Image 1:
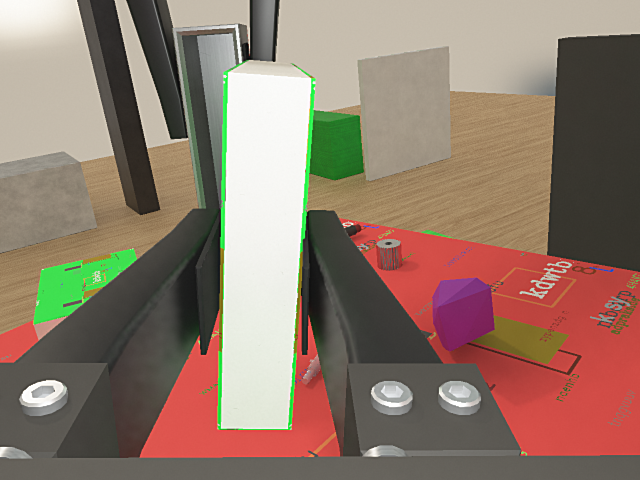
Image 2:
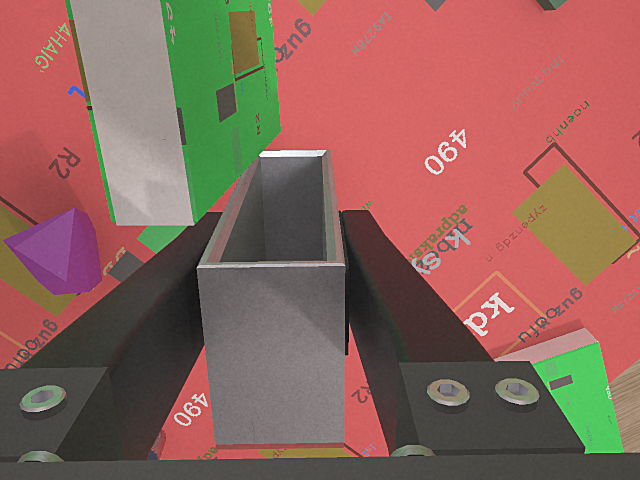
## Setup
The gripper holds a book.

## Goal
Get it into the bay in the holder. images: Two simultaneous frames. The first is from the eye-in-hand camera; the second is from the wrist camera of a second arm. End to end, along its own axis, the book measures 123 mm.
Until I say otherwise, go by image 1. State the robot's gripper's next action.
Tilt the book's back end 2 degrees left, pivoting on its leading end. Turn it 8 degrees counterclockwise, as seen from its back end. Shift the book 19.5 mm left and 9.6 mm up in the image. Then guide it straight in.
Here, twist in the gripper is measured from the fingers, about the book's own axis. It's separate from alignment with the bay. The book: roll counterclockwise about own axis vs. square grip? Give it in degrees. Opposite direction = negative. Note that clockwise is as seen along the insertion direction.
-3
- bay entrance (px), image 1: (220, 142)
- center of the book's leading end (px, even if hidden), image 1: (265, 165)
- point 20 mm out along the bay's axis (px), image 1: (214, 151)
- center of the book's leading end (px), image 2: (217, 168)
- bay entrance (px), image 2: (284, 189)
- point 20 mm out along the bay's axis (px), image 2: (281, 112)
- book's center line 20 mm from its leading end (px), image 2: (208, 94)
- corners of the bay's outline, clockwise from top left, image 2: (260, 152), (321, 151), (327, 257), (216, 258)
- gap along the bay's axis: 3.2 mm
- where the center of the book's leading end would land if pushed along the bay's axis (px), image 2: (218, 179)
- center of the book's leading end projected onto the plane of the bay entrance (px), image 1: (265, 164)
